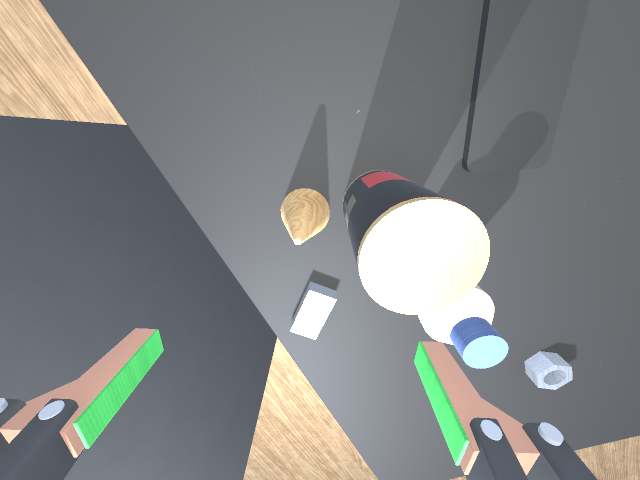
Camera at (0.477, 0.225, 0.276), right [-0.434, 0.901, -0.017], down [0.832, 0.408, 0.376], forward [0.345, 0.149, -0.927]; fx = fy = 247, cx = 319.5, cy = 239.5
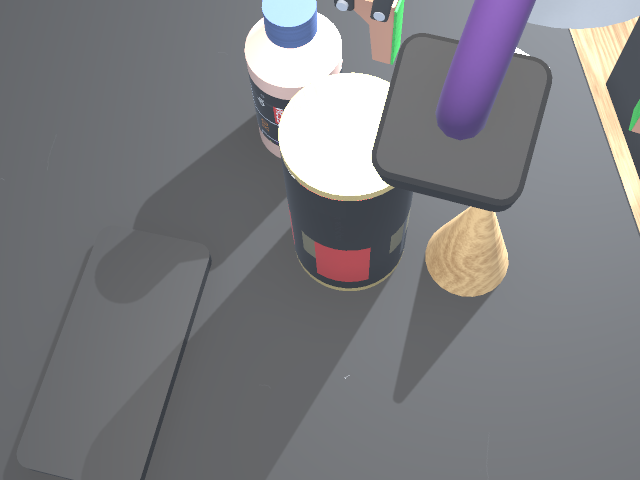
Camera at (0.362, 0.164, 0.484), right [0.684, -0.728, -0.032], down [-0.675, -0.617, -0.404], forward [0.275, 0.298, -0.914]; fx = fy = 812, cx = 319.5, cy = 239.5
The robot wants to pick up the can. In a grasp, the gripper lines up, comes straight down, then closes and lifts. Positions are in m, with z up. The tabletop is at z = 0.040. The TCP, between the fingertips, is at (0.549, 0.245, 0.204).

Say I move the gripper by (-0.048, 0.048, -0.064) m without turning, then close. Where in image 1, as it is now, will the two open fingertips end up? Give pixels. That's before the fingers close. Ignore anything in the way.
(326, 230) and (493, 237)

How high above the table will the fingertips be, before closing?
0.100 m

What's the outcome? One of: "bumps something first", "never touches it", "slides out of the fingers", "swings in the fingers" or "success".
success
